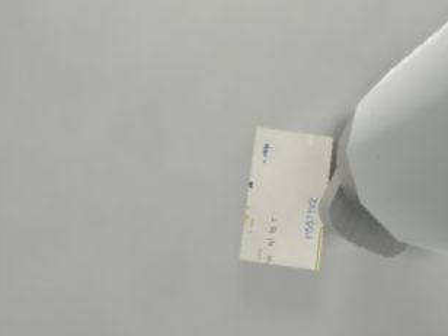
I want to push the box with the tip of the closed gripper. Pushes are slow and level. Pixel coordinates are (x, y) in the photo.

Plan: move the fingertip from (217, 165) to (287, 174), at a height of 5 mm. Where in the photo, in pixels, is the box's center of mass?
(286, 197)

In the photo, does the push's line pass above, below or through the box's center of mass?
Above it

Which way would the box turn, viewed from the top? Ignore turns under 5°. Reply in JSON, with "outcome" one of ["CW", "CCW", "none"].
{"outcome": "CW"}
